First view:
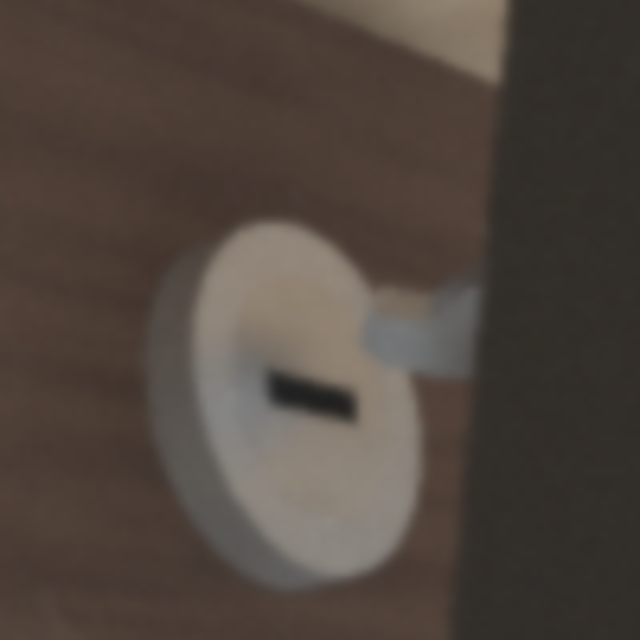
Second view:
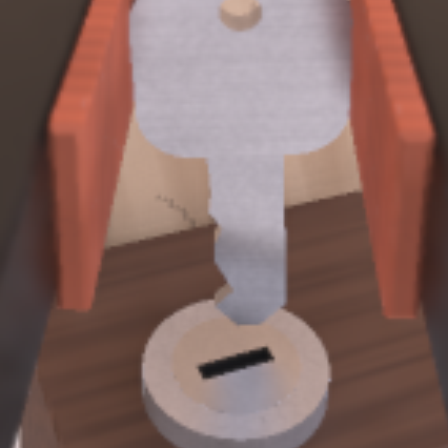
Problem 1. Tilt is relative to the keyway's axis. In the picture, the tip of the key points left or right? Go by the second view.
right
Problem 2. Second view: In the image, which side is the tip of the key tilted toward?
Right
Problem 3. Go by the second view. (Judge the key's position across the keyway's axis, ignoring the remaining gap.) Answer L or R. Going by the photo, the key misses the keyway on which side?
R
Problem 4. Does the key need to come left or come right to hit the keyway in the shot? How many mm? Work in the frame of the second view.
Left, 1 mm
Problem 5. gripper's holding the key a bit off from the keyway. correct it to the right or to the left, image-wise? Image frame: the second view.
to the left
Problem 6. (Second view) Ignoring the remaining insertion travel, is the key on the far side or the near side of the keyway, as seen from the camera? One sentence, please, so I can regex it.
It is on the far side.
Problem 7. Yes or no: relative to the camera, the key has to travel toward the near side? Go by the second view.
Yes
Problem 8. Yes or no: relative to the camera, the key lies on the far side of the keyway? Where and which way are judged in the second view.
Yes
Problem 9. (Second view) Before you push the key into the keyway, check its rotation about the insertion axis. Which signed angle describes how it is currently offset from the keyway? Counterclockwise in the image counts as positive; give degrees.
-20.8°
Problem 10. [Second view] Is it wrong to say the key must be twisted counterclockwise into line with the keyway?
No
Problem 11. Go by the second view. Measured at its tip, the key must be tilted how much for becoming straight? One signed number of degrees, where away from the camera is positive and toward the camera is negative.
-4.7°
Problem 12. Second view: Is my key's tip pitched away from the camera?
Yes.
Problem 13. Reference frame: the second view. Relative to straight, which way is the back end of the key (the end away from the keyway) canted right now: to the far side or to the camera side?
Camera side
